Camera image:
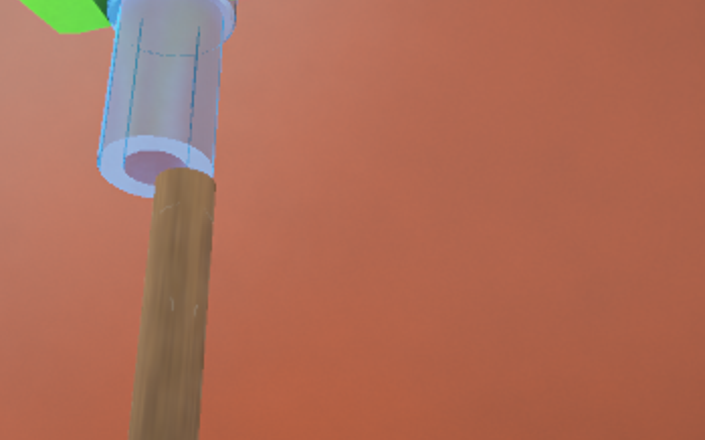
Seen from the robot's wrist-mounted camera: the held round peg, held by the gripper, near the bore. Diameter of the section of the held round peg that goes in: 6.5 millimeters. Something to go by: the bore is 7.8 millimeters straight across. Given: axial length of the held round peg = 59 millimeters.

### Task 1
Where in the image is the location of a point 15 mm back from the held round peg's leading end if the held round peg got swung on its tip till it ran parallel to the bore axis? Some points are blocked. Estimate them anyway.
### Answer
(173, 317)
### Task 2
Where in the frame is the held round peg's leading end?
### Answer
(185, 184)
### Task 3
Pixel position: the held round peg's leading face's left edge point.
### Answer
(155, 180)
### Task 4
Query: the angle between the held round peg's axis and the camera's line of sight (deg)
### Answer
59.2
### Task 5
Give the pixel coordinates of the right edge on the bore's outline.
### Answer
(187, 171)
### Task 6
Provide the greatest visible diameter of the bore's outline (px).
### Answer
65
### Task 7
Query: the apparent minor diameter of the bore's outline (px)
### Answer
35
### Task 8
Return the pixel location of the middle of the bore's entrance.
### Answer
(155, 168)
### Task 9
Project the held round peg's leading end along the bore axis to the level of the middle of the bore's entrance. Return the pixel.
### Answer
(191, 114)
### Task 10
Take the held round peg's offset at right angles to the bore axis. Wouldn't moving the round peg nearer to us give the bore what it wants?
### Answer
No
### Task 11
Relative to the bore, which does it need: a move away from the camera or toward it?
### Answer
away
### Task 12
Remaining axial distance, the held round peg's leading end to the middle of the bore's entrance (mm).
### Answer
8.8 mm
